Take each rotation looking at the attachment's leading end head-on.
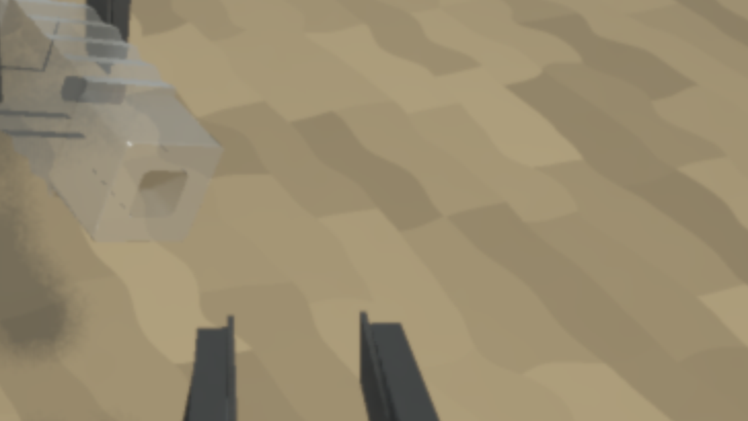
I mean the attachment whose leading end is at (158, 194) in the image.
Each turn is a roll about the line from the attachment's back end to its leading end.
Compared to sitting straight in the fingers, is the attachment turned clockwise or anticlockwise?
clockwise

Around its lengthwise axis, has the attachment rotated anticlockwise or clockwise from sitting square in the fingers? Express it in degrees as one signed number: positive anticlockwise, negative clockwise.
-20
